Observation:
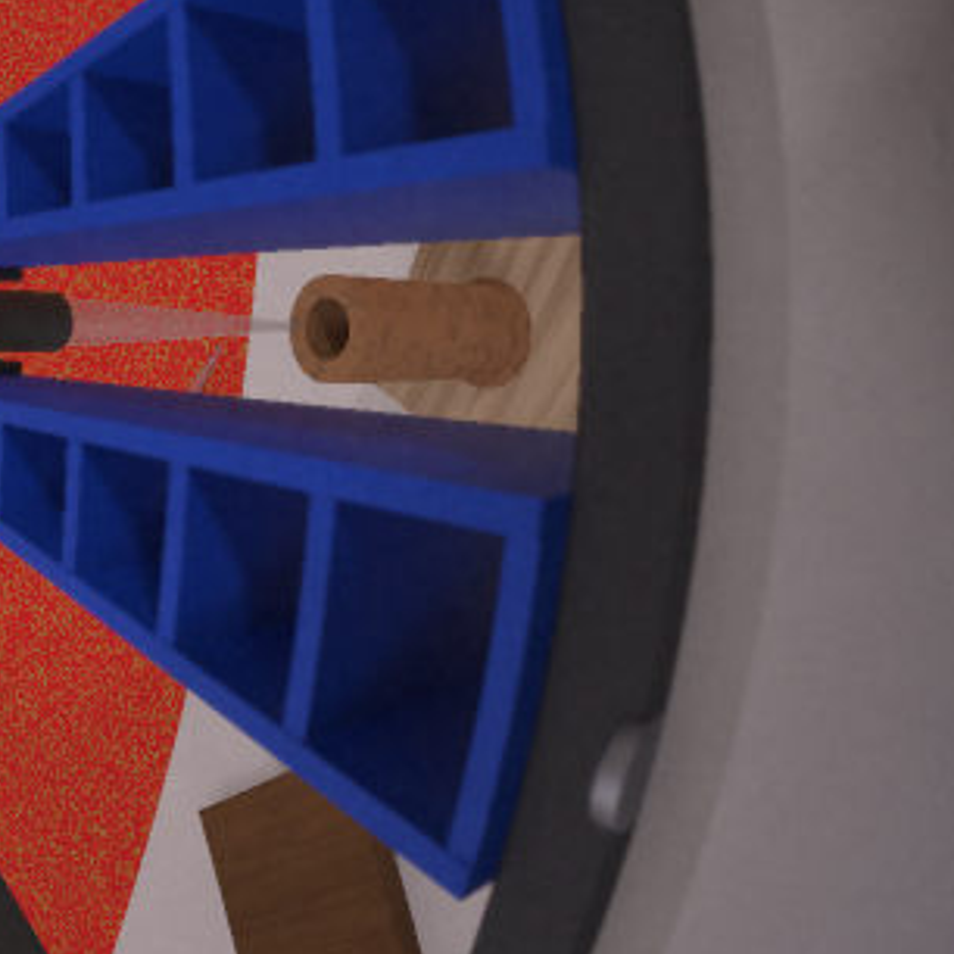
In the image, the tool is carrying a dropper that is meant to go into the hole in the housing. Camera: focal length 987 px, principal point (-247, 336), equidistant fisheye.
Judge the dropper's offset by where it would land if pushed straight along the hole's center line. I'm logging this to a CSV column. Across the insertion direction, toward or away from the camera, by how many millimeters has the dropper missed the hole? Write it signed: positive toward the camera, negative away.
-8
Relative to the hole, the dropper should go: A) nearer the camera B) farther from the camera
A
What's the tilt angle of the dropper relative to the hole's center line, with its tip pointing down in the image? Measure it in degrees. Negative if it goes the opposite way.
0.0
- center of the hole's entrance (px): (326, 329)
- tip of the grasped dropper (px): (295, 326)
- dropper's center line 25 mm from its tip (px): (197, 324)
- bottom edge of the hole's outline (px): (326, 360)
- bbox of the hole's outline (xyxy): [305, 297, 349, 360]
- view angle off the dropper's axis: 43.6 degrees
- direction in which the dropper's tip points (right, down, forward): [0.97, 0.01, 0.26]
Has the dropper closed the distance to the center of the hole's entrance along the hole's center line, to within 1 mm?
yes
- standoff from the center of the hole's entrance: 0.0 cm
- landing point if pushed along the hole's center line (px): (296, 326)
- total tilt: 0.0 degrees
